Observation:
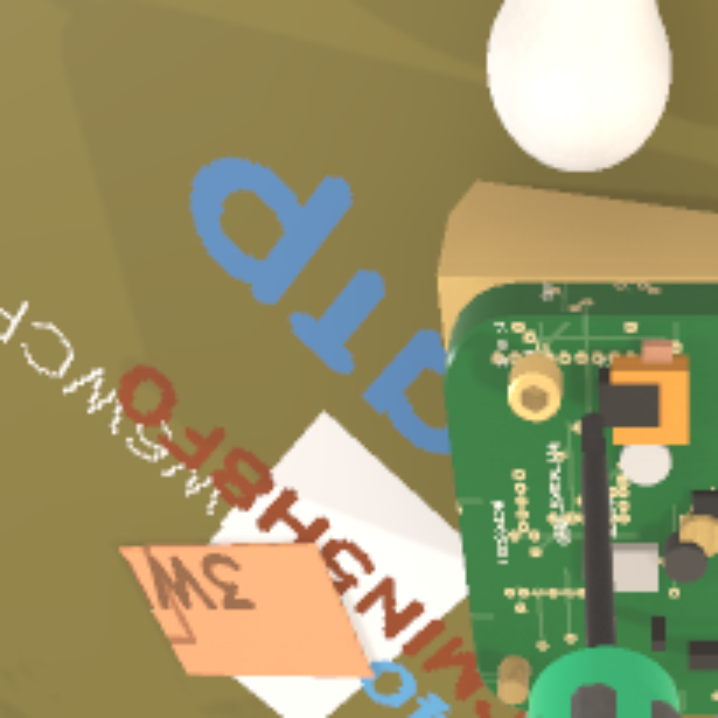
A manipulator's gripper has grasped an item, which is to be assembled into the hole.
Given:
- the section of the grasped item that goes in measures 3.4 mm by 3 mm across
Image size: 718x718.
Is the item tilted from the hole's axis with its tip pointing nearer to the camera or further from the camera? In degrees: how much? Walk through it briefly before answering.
Tip at x=592, y=422
50 mm back along its center line: x=601, y=656
If it were straight, that would be at x=577, y=676
The difference has a component of 21.3 px nearer to the camera
At about 7.1 px/mm, that's 21.3 / 7.1 = 3.0 mm
Its rear end leans asin(3.0 / 50) = 3° that way, so its tip points further from the camera
Answer: 3 deg further
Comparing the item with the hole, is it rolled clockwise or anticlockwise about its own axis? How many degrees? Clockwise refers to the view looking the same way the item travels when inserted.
Hard to tell from this view: probably between 9 deg clockwise and 27 deg anticlockwise. A closer look or another angle would help.
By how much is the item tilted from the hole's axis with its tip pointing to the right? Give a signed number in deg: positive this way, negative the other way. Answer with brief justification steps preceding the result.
Tip at x=592, y=422
50 mm back along its center line: x=601, y=656
If it were straight, that would be at x=577, y=676
The difference has a component of 22.2 px to the right
At about 9.16 px/mm, that's 22.2 / 9.16 = 2.4 mm
Its rear end leans asin(2.4 / 50) = 3° that way, so its tip points to the left
Answer: -3
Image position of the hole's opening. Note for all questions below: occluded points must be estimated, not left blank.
x=534, y=399
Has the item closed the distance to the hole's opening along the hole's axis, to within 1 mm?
No
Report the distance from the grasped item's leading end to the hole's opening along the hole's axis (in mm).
4.7
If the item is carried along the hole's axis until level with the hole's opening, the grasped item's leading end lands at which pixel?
x=594, y=402
